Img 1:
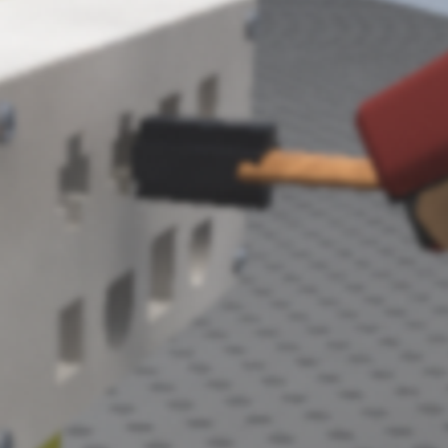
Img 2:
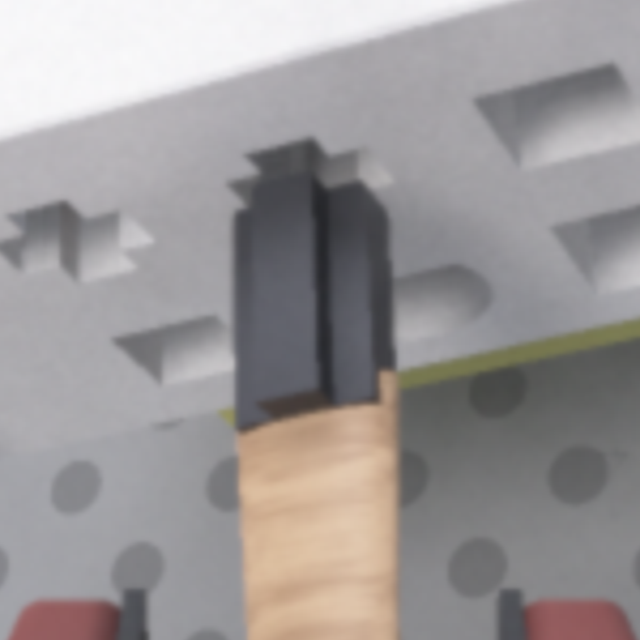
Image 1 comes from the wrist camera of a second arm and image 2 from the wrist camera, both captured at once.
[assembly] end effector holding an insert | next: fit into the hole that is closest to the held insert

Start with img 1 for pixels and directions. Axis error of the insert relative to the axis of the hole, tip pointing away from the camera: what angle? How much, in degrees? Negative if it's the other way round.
0

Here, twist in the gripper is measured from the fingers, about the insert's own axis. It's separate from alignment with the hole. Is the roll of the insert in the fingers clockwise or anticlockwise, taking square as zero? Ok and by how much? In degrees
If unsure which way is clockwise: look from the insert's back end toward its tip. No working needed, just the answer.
23° anticlockwise

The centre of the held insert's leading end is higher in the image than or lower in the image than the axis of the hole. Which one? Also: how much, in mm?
0.2 mm higher
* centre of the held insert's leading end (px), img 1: [141, 156]
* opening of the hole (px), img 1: [124, 156]
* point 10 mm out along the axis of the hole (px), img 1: [187, 161]
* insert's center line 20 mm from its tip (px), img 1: [270, 167]
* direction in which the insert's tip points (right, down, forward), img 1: [-0.94, -0.16, 0.29]
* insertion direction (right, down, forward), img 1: [-0.94, -0.16, 0.29]
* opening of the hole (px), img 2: [310, 182]
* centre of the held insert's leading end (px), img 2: [310, 208]
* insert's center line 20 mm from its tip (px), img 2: [316, 424]
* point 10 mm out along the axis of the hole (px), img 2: [313, 286]
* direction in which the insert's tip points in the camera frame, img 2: [-0.03, -0.85, 0.52]
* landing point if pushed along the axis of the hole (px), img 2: [309, 181]
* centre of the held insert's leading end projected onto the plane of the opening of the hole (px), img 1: [124, 154]
